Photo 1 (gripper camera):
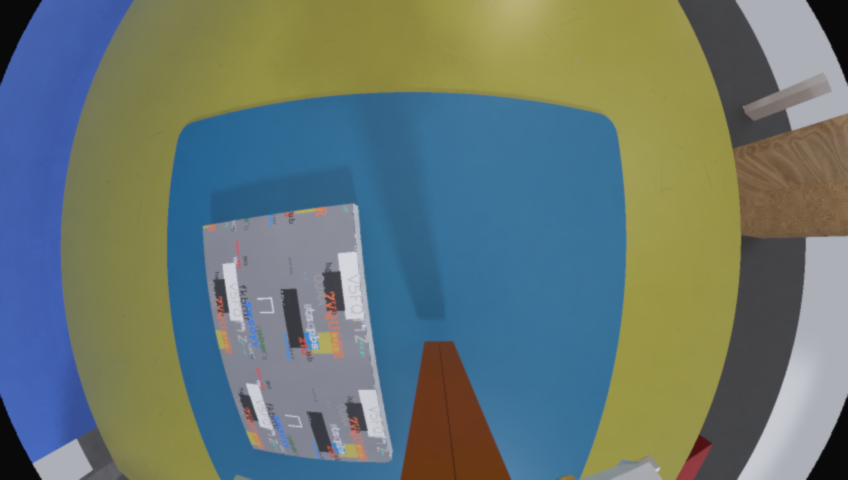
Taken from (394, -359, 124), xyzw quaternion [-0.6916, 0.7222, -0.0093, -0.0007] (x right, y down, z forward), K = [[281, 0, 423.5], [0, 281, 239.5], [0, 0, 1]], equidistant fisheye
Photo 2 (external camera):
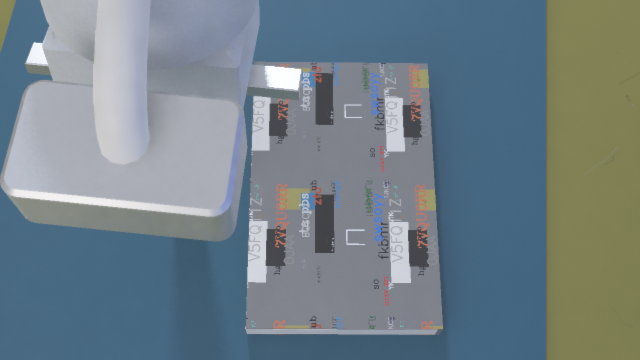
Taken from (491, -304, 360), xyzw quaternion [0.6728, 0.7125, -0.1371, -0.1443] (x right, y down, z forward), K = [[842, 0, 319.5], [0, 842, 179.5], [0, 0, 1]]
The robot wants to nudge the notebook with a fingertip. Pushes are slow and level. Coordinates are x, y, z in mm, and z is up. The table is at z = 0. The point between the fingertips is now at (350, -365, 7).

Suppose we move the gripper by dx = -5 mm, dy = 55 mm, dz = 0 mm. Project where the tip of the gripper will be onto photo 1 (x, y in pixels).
(318, 354)

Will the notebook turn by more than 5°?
No.
